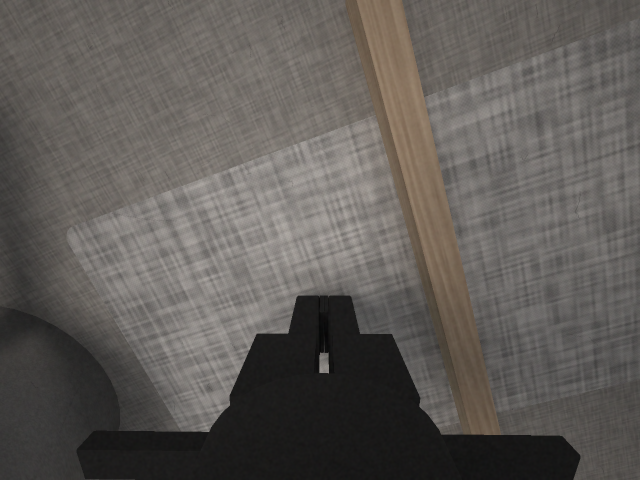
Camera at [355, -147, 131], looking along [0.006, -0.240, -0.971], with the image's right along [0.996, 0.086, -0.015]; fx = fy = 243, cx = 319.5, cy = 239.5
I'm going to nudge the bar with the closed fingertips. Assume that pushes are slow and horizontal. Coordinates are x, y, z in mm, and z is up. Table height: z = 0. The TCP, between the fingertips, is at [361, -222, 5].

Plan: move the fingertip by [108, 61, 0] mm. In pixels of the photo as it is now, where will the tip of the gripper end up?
[542, 225]

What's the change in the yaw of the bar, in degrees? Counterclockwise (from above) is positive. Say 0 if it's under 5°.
-19

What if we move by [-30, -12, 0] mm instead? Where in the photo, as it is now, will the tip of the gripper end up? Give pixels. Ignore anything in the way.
[270, 328]

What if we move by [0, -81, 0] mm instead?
[312, 423]
